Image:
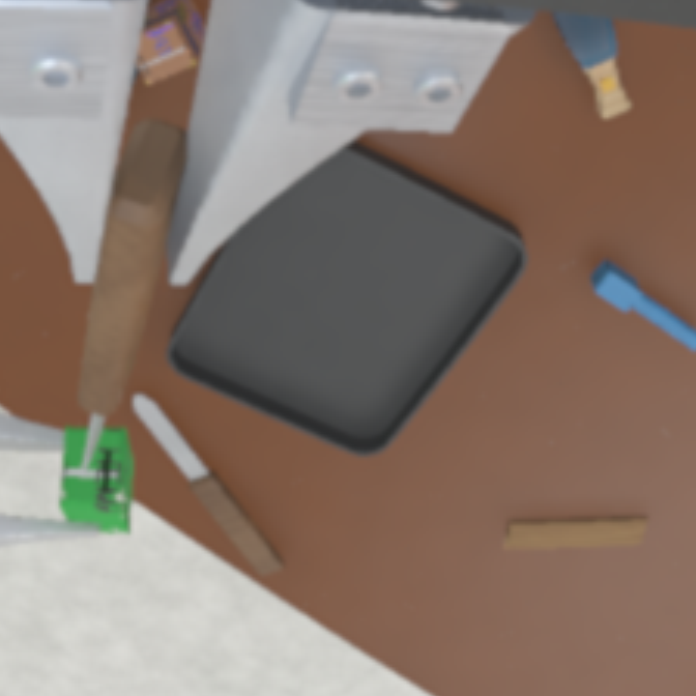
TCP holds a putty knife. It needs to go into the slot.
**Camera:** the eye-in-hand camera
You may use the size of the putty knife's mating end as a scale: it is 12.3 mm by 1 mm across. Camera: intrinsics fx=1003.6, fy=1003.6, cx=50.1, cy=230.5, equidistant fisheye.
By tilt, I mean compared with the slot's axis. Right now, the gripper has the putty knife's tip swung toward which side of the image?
Left
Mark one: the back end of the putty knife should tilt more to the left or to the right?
left
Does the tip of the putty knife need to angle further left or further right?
Further right
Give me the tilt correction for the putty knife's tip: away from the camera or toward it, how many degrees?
Toward the camera, 3°
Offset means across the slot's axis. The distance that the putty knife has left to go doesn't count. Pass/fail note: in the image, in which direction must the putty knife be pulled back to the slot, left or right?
Right
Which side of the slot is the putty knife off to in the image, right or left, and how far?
Left, 3.5 mm
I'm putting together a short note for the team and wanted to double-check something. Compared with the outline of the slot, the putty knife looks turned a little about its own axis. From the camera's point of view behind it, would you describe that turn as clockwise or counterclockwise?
Clockwise
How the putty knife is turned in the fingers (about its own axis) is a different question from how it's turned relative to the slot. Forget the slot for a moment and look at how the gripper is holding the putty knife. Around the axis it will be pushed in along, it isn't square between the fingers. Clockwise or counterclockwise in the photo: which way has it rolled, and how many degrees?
clockwise, 21 degrees
